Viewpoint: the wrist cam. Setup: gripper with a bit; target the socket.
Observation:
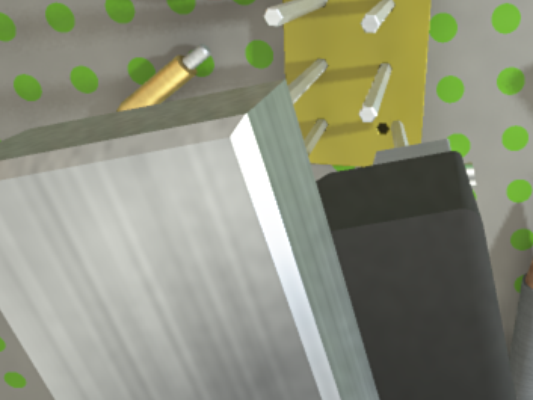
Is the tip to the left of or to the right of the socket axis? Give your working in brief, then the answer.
Tip at [396, 125], socket at [382, 128]
Gap along the axis ≈ 6.9 mm
Pushed straight in, it lands at [397, 120]
Its miss has a component of 12.8 px to the right
Scale that way ≈ 2.49 px/mm
Offset = 12.8 / 2.49 = 5.1 mm
Answer: Right
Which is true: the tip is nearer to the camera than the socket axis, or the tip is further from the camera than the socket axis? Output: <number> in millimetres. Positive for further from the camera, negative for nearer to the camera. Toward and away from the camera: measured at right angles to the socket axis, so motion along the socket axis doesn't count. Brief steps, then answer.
Tip at [396, 125], socket at [382, 128]
Gap along the axis ≈ 6.9 mm
Pushed straight in, it lands at [397, 120]
Its miss has a component of 11.5 px nearer to the camera
Scale that way ≈ 2.37 px/mm
Offset = 11.5 / 2.37 = 4.9 mm
Answer: -4.9
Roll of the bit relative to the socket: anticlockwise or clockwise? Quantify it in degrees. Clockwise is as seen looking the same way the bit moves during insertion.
Can't tell exactly from this view: somewhere between 2 deg clockwise and 28 deg anticlockwise. I'd look again from closer, or from another side.
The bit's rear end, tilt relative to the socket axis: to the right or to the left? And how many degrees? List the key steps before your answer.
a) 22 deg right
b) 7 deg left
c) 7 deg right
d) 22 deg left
Tip at [396, 125]
20 mm back along its center line: [400, 143]
If it were straight, that would be at [393, 142]
The difference has a component of 7.2 px to the right
At about 2.83 px/mm, that's 7.2 / 2.83 = 2.5 mm
Its rear end leans asin(2.5 / 20) = 7° that way, so its tip points to the left
Answer: c
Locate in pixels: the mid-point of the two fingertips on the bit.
[419, 178]
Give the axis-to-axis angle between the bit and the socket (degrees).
7
